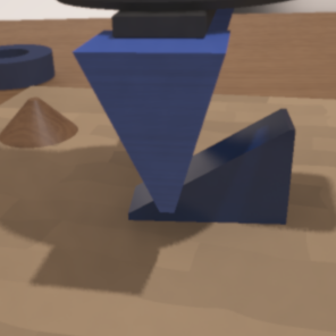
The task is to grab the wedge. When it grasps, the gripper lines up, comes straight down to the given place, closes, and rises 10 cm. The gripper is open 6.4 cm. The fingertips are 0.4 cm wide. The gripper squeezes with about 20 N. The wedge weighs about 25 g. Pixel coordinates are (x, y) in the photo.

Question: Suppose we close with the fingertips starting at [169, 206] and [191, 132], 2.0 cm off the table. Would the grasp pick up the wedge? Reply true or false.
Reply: false
